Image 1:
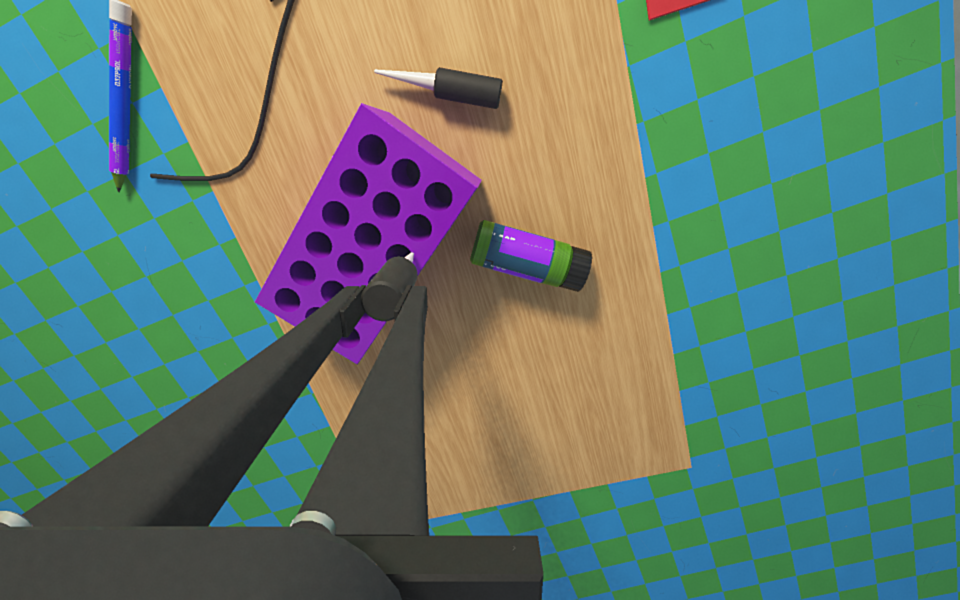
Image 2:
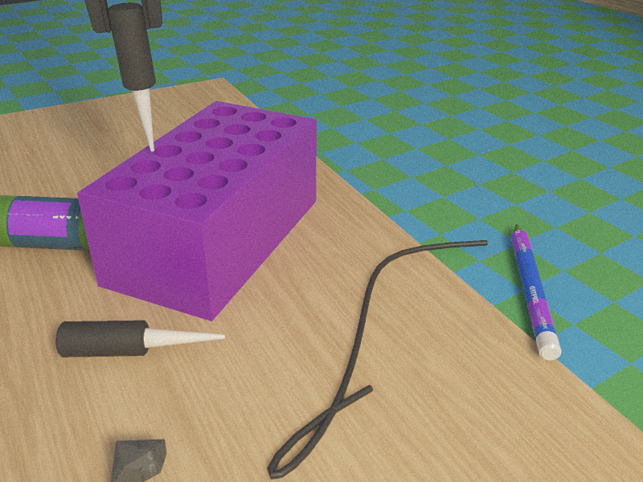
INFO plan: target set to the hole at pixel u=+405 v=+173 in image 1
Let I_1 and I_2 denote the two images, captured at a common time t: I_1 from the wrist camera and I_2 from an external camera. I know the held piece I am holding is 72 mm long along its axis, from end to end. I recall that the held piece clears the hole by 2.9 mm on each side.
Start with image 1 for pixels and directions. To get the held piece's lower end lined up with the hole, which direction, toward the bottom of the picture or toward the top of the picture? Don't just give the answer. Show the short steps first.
Tip at (412, 254), hole at (405, 173)
Gap along the axis ≈ 1.9 mm
Pushed straight in, it lands at (413, 253)
Its miss has a component of 79.6 px toward the bottom of the picture
Scale that way ≈ 1.97 px/mm
Offset = 79.6 / 1.97 = 40.4 mm
Answer: up
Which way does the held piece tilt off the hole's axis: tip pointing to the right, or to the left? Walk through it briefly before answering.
Tip at (412, 254)
50 mm back along its center line: (393, 283)
If it were straight, that would be at (388, 283)
The difference has a component of 5.1 px to the right
At about 2.41 px/mm, that's 5.1 / 2.41 = 2.1 mm
Its back end leans asin(2.1 / 50) = 2° that way, so its tip points to the left
Answer: left
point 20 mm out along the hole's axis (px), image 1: (396, 176)
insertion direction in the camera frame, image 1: [0.04, -0.34, 0.94]
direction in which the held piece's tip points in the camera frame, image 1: [0.00, -0.35, 0.94]
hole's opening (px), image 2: (155, 191)
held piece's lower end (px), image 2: (152, 150)
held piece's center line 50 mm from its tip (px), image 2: (133, 54)
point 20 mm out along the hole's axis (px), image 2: (149, 152)
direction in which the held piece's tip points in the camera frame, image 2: [0.03, 0.83, 0.56]
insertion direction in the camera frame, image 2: [-0.01, 0.83, 0.56]
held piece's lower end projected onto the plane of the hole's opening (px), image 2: (152, 154)
